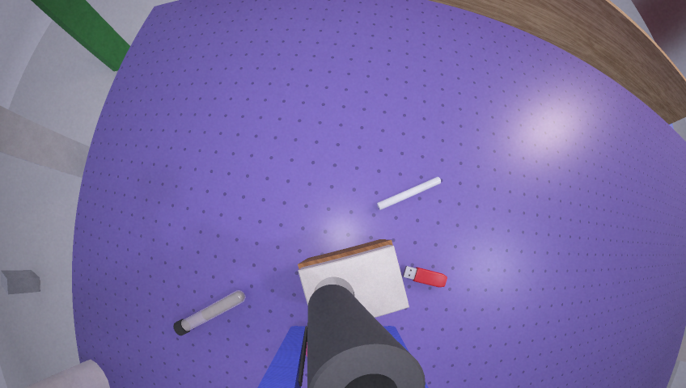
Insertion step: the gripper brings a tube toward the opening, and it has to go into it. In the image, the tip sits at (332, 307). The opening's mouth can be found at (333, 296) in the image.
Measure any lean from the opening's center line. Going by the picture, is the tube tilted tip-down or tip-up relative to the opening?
tip-down
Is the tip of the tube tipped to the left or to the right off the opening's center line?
left
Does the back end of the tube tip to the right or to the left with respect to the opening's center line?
right
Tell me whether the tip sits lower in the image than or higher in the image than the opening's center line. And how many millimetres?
0.1 mm lower
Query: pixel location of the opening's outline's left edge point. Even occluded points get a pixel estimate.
(313, 296)
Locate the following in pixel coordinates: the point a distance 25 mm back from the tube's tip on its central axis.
(336, 318)
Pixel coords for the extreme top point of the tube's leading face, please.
(332, 284)
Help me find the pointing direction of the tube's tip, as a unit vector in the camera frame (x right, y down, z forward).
[-0.12, 0.20, 0.97]
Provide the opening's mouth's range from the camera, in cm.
19.5 cm
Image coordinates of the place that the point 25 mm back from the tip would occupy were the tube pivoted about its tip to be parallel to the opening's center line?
(330, 320)
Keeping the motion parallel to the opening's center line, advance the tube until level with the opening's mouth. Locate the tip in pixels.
(333, 296)
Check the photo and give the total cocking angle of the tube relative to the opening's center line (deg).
8
